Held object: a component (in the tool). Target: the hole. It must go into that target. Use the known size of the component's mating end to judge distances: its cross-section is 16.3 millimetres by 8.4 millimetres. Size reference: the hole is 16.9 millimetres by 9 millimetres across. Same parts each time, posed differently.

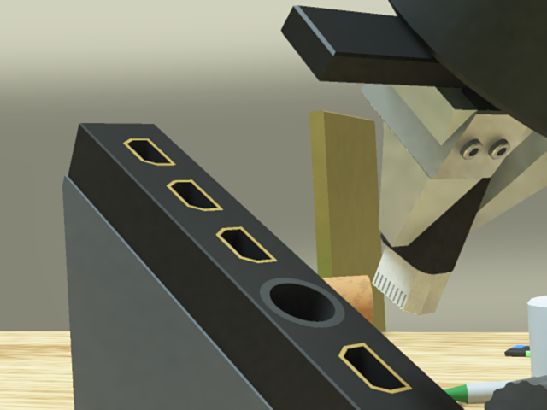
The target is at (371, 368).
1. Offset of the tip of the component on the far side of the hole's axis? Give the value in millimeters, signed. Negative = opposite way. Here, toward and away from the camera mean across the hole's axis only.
0.0
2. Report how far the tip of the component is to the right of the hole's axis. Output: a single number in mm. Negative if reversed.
0.0
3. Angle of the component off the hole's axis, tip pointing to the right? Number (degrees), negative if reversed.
0
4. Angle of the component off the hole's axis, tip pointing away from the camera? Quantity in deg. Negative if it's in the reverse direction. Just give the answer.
0

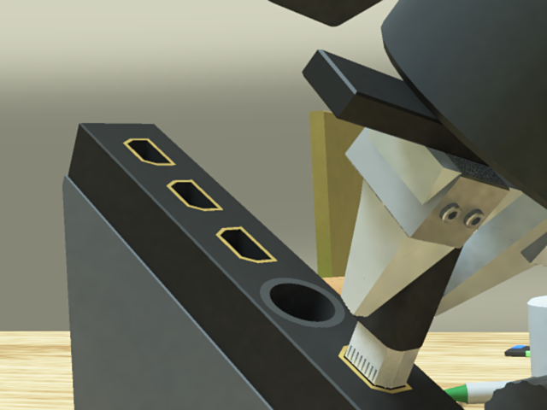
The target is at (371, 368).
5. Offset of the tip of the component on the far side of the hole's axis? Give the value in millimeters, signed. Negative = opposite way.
0.0
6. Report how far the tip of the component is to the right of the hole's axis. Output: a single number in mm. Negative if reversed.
0.0
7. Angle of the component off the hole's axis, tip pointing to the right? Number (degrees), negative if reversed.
0
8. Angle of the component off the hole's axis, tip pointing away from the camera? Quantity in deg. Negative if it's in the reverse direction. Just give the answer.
0

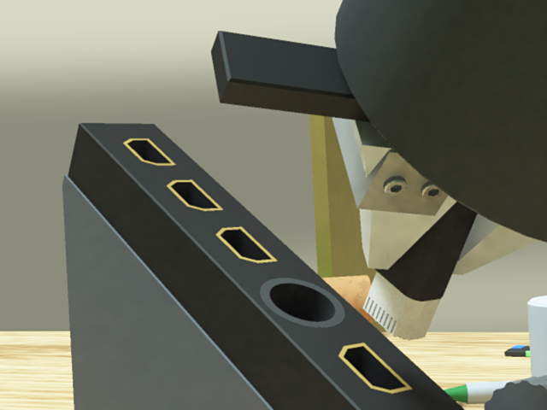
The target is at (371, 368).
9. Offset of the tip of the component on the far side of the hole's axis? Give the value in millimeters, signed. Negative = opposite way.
-0.2
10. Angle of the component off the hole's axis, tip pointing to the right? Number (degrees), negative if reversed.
0
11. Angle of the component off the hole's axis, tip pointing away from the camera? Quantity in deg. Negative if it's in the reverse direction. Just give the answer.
0

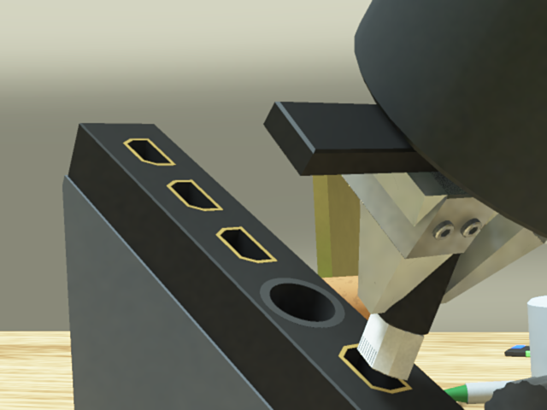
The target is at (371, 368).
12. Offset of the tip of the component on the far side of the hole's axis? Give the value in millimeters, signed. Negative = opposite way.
-4.9
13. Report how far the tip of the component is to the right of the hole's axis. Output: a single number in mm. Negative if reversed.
1.4
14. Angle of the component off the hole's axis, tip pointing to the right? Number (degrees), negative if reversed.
0
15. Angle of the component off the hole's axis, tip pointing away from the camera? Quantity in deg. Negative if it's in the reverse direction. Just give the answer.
-15

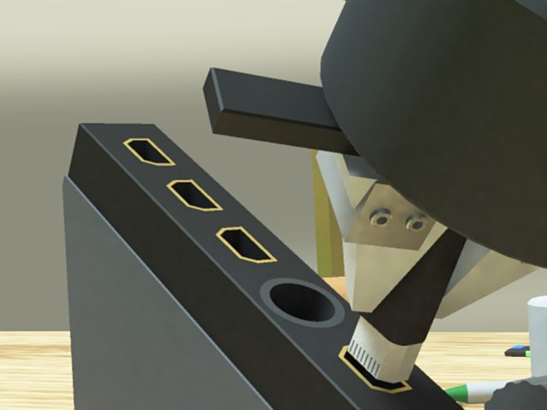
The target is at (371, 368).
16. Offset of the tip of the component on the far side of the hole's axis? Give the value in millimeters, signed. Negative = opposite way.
-0.1
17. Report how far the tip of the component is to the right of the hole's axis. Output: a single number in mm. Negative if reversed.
0.2
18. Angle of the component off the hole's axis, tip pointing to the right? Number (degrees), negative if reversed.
0
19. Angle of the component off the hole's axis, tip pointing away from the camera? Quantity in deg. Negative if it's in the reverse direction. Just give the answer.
0

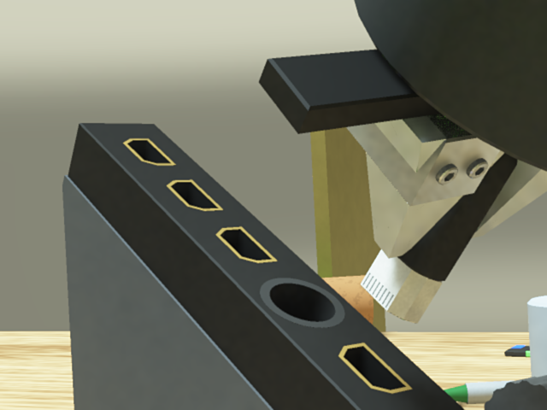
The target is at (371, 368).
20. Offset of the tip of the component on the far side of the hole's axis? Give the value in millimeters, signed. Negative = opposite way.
-3.8
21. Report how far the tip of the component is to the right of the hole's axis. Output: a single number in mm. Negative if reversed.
-2.6
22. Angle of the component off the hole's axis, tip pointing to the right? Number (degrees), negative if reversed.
-10
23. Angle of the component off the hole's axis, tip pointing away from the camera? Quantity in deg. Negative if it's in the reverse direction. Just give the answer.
-13

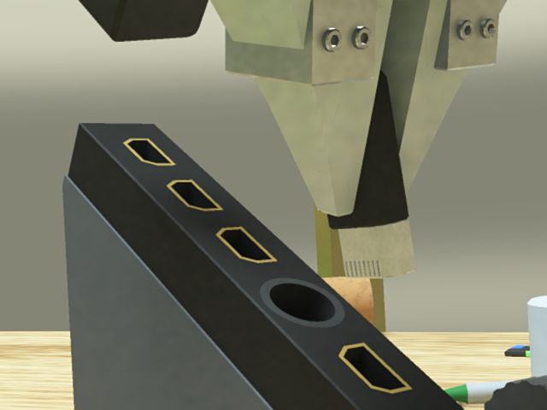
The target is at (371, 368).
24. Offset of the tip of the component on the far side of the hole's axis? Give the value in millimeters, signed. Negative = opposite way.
-10.8
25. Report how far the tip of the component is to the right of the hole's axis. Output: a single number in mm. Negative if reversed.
-6.5
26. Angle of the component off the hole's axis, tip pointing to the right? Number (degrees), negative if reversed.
30
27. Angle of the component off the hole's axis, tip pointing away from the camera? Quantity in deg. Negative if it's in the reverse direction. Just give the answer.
-16

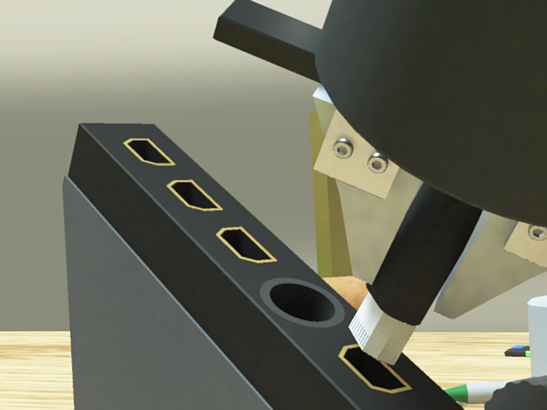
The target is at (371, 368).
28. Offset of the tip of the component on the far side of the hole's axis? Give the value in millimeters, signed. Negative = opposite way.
4.6
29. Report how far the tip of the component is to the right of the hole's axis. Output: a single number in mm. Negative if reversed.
-2.7
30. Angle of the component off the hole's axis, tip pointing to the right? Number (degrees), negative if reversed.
-8
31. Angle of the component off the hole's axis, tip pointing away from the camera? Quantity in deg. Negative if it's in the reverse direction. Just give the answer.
-11
